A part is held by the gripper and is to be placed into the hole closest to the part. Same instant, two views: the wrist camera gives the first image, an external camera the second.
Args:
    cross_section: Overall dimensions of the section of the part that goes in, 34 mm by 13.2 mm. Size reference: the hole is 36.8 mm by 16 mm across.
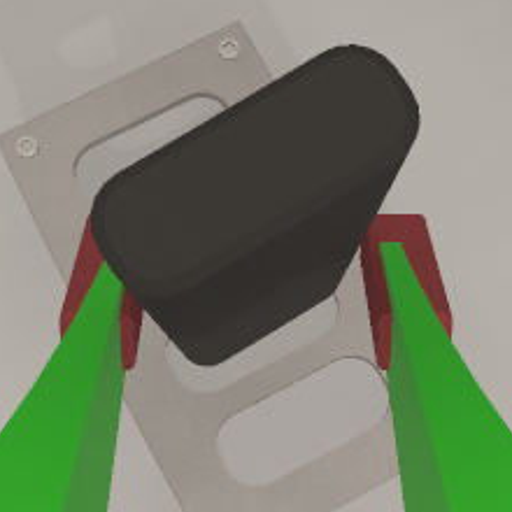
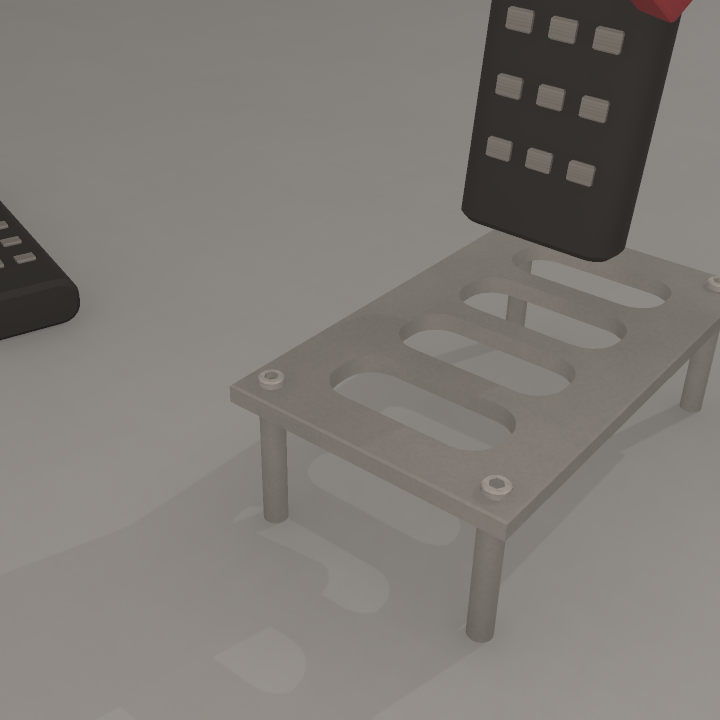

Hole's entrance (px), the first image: [252, 328]
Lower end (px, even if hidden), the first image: [256, 302]
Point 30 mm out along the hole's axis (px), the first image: [255, 303]
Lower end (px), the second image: [539, 233]
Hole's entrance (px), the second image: [540, 311]
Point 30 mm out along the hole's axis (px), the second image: [557, 176]
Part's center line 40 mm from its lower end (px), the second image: [578, 29]
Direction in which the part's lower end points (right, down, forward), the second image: [-0.08, 0.85, 0.52]
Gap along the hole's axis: 1.8 cm
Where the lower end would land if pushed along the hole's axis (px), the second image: [530, 312]
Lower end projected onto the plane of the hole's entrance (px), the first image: [254, 317]

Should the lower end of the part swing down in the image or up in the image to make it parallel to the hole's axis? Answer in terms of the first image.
Down

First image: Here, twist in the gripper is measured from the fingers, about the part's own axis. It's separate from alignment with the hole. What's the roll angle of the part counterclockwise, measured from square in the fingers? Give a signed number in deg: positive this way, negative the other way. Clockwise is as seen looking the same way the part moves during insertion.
32

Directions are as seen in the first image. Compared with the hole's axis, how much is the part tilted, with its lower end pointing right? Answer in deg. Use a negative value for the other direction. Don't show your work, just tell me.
1

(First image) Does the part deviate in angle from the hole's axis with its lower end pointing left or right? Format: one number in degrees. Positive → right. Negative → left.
1

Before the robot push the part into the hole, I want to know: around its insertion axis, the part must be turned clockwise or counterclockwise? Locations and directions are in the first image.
Clockwise

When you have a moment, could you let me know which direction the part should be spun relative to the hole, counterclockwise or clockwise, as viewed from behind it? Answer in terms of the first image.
Clockwise

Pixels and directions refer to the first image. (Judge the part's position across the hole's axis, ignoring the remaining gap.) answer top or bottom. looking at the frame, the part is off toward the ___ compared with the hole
top

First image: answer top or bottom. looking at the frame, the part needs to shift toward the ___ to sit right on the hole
bottom

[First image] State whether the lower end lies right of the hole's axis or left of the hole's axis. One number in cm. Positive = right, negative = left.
0.0

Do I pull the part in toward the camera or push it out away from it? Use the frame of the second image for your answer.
Push it out away from the camera, 1 mm.

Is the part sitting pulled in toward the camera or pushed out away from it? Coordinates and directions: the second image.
Pulled in toward the camera, 1 mm.

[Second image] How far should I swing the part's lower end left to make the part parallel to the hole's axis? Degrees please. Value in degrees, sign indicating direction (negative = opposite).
-4

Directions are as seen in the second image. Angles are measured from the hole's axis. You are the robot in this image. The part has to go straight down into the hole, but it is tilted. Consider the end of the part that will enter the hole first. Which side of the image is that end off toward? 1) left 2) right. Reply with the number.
1
